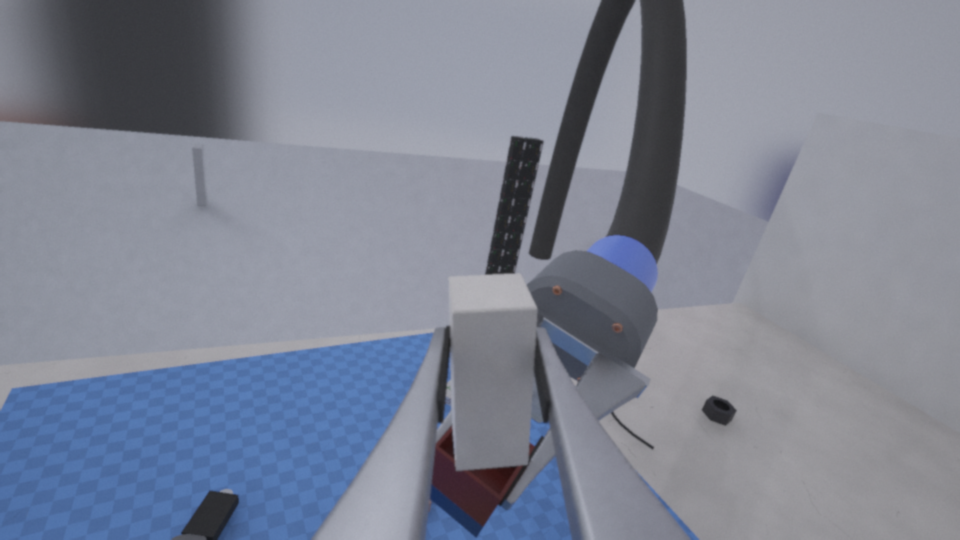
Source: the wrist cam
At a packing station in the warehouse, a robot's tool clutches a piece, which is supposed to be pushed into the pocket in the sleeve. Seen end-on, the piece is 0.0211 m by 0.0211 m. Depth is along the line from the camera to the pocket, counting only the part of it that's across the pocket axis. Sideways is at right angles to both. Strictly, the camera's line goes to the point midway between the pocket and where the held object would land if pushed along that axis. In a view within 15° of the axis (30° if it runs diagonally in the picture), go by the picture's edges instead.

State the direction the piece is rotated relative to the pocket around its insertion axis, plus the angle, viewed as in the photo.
counterclockwise, 36.0°
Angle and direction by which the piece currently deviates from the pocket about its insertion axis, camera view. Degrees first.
36.0° counterclockwise
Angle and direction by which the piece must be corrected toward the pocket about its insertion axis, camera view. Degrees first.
36.0° clockwise
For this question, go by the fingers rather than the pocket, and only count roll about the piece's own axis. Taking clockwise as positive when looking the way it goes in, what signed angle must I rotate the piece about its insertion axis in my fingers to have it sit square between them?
6.1°
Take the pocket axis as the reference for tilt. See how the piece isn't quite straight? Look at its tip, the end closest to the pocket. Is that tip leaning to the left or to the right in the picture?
Right
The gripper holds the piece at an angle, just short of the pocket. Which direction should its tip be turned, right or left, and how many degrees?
Left, 21.0 degrees
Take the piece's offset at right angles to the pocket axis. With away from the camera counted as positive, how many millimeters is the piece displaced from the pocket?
-13.8 mm
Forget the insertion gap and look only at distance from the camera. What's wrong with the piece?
Too close to the camera.
